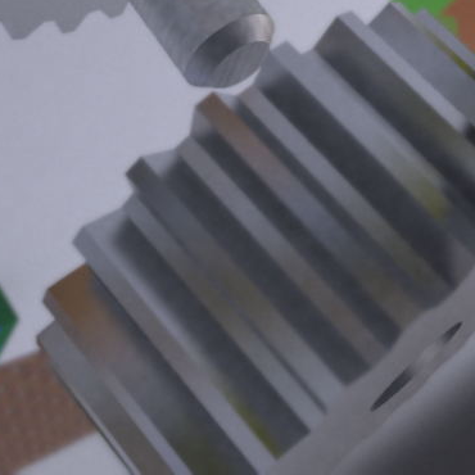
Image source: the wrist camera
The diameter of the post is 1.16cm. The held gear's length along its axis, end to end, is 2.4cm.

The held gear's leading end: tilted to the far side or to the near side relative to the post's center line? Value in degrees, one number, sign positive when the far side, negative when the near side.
+3
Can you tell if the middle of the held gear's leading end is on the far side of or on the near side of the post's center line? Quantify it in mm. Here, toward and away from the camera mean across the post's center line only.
1 mm to the far side
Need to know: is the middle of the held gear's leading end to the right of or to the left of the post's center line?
left
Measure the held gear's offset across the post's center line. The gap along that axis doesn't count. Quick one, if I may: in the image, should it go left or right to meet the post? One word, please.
right
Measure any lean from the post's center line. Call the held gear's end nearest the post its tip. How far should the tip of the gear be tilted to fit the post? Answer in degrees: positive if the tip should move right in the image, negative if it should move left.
+7°
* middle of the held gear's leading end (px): (262, 200)
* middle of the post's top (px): (240, 65)
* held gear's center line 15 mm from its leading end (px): (357, 303)
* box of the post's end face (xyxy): [211, 40, 270, 88]
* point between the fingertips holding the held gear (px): (364, 266)
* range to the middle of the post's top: 9.7 cm
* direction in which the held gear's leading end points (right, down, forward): [-0.68, -0.68, 0.29]
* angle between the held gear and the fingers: 58 deg
